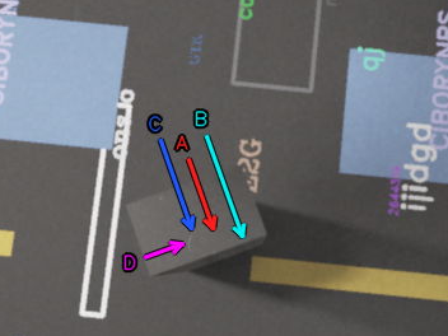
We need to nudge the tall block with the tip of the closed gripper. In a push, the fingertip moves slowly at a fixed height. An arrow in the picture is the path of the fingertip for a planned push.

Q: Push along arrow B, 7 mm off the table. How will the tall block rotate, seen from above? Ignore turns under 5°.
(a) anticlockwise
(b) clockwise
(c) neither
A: b
